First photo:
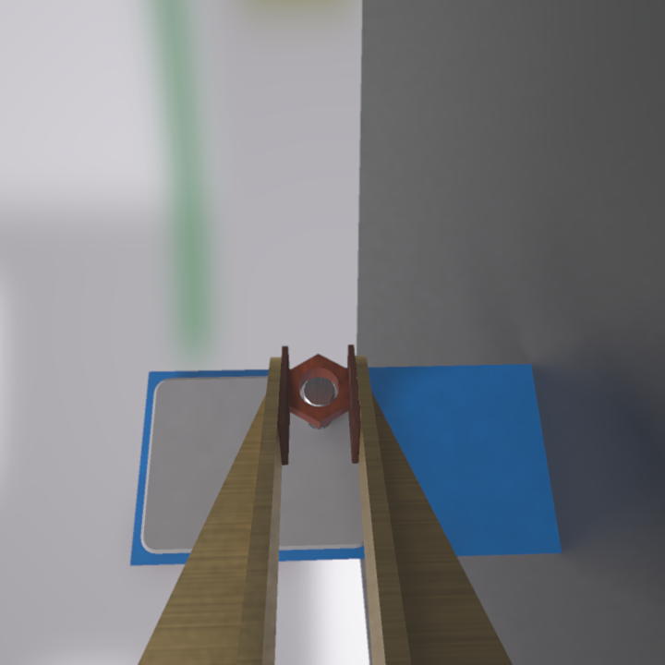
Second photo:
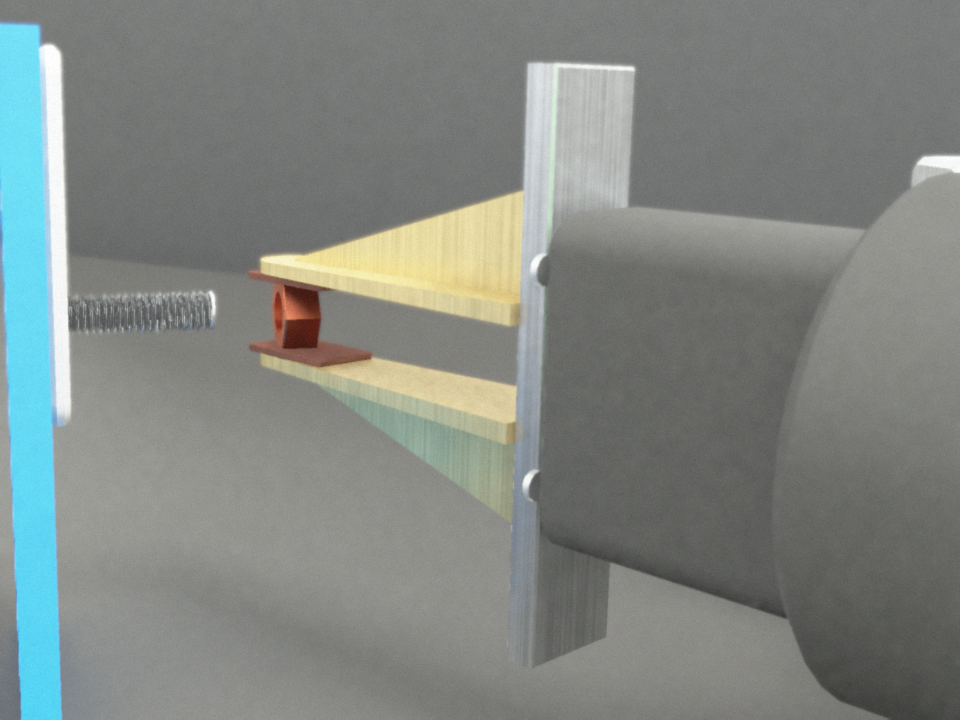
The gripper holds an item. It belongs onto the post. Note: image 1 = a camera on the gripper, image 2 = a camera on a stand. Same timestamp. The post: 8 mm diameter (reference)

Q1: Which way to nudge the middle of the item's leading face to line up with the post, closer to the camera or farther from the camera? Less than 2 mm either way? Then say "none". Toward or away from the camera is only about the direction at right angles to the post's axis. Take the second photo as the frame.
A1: Farther
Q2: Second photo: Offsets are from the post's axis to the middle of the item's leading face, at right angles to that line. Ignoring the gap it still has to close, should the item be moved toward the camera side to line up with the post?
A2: No
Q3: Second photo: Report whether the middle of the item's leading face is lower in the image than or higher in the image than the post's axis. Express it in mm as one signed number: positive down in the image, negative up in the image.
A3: +0.7
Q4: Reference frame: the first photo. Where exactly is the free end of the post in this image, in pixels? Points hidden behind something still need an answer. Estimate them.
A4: (318,390)
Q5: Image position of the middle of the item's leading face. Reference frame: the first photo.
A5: (319,395)
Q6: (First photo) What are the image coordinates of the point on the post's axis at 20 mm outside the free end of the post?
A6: (318,365)
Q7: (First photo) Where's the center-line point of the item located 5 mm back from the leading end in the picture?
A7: (318,389)
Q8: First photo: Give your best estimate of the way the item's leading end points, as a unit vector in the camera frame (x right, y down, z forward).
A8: [-0.02, 0.37, 0.93]
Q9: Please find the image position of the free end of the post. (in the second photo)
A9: (212,311)
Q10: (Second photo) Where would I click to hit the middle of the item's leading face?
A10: (278,313)
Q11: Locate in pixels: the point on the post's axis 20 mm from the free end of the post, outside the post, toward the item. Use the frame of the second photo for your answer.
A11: (314,308)
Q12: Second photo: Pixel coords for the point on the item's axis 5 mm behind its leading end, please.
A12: (304,312)
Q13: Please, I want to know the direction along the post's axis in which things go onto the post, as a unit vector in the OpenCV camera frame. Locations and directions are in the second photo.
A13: [-0.94, 0.04, -0.33]
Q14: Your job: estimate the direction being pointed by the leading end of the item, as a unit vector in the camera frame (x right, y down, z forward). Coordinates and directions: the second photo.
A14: [-0.94, 0.04, -0.33]
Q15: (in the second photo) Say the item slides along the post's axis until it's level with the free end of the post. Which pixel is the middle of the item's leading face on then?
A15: (216,314)
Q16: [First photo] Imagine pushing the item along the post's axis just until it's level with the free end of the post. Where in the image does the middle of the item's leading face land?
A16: (319,408)
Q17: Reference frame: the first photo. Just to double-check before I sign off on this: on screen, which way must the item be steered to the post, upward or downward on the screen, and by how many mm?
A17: Upward, 4.3 mm
